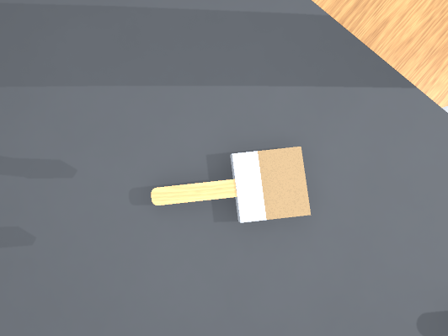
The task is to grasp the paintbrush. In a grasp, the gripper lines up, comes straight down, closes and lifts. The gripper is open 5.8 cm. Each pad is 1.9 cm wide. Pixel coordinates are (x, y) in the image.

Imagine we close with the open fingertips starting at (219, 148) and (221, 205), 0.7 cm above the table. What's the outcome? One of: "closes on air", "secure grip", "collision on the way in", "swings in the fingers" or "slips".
secure grip
